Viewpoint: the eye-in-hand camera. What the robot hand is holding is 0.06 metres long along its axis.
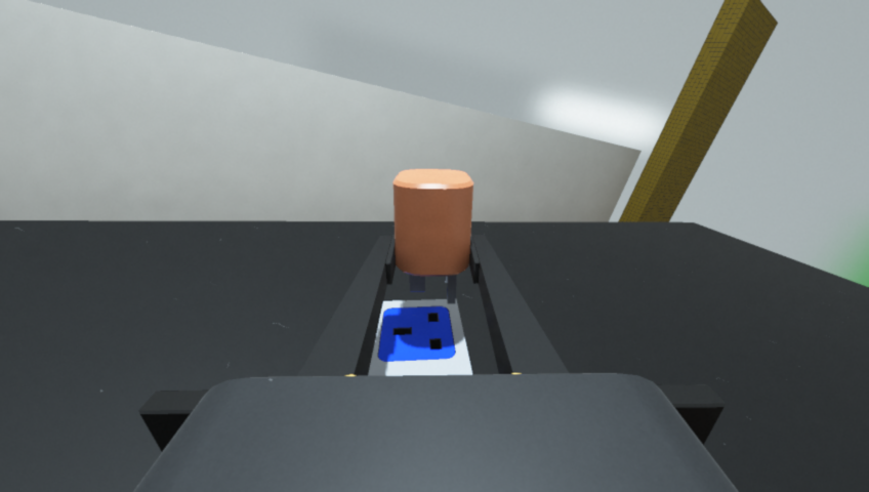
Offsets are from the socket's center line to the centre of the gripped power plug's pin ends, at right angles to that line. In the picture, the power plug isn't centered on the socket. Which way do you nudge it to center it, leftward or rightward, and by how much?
Leftward, 8.4 mm
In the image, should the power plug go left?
Yes
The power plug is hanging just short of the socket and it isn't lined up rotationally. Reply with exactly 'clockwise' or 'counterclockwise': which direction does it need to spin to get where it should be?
counterclockwise
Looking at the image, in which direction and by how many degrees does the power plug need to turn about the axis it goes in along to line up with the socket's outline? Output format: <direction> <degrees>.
counterclockwise 3
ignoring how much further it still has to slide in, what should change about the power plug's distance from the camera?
make it closer
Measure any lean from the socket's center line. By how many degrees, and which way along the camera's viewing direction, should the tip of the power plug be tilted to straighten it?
3° away from the camera
